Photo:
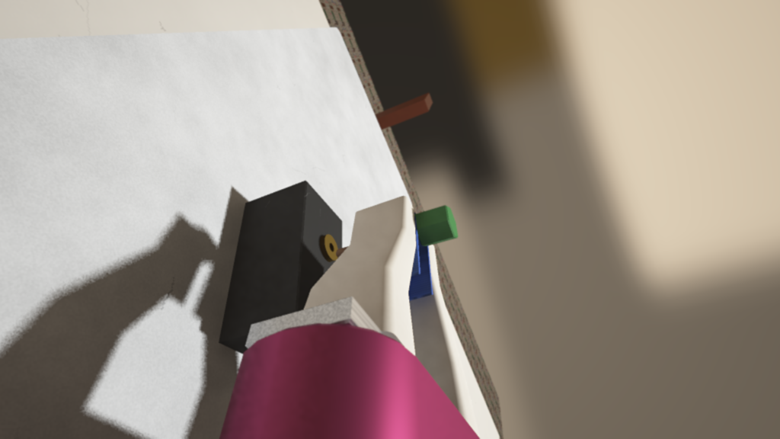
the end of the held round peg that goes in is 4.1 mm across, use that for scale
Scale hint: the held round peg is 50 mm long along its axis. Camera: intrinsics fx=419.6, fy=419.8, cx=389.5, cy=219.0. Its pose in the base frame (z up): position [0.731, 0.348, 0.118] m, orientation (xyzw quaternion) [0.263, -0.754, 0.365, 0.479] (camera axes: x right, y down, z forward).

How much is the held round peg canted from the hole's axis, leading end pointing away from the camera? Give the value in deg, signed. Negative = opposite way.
1.5
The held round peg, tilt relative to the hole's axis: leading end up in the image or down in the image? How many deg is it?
Up, 1.3°
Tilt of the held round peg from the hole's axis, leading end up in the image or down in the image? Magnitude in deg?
Up, 1.3°
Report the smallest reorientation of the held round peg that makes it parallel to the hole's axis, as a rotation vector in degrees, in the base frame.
[2, 0, 0]
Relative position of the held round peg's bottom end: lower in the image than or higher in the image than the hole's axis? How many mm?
Lower, 4 mm
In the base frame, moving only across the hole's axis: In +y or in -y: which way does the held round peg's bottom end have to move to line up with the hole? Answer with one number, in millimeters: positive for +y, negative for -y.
-15
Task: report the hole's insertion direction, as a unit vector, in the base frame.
[0.00, 0.00, -1.00]
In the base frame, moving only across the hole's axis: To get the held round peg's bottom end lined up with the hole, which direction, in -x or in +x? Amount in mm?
-x, 6 mm
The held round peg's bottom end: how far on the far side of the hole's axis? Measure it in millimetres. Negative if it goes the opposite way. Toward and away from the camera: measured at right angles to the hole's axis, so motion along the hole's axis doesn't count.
-15
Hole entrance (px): [331, 247]
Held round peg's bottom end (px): [336, 254]
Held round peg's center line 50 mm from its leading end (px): [451, 221]
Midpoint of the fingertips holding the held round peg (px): [396, 231]
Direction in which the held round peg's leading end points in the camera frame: [-0.91, 0.28, 0.30]
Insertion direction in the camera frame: [-0.91, 0.30, 0.28]
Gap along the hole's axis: 8 mm
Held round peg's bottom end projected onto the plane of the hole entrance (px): [319, 260]
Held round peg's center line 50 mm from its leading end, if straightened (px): [451, 218]
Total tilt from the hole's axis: 2.0°
